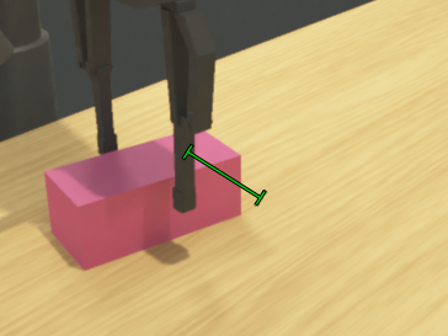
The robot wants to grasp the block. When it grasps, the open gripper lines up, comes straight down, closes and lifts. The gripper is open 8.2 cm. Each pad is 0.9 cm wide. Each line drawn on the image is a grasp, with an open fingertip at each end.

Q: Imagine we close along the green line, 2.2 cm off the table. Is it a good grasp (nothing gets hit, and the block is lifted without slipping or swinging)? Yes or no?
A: Yes
